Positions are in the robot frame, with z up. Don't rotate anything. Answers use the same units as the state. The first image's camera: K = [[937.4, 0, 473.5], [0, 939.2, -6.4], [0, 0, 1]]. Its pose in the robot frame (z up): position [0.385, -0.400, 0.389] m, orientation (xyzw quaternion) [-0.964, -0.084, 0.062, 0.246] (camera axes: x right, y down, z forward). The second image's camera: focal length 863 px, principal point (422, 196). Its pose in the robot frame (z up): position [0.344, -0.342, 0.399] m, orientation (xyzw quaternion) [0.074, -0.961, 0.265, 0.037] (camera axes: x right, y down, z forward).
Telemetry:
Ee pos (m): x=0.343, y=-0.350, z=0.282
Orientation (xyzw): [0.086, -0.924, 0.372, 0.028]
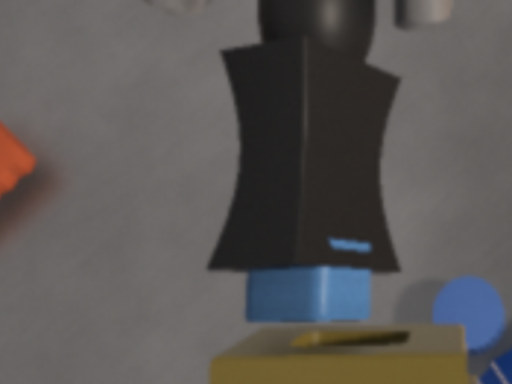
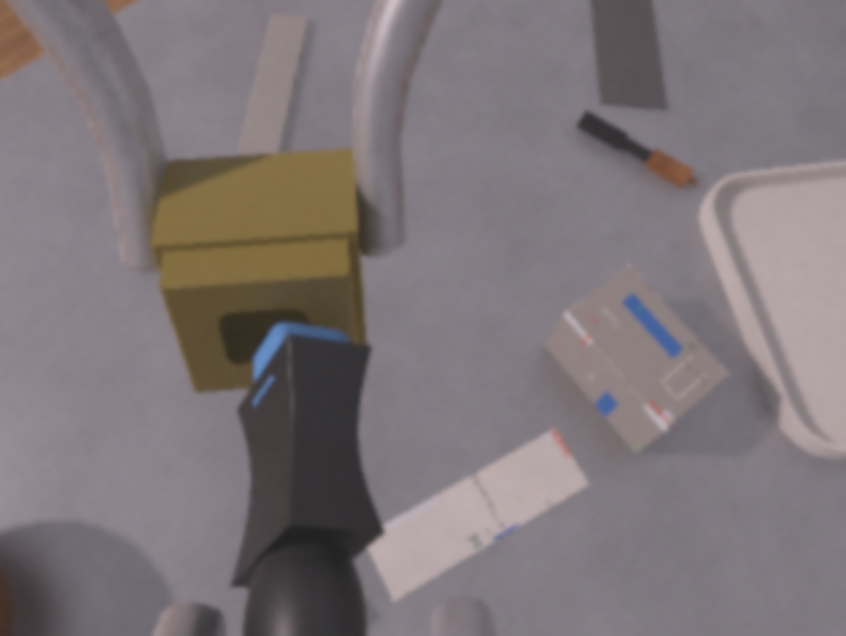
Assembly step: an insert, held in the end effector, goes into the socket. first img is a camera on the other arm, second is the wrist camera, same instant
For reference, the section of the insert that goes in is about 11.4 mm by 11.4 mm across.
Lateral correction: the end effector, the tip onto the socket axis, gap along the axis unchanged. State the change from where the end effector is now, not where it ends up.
x=0.005, y=0.001, z=-0.001
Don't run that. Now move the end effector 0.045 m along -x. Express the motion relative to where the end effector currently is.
x=-0.045, y=0.000, z=0.000
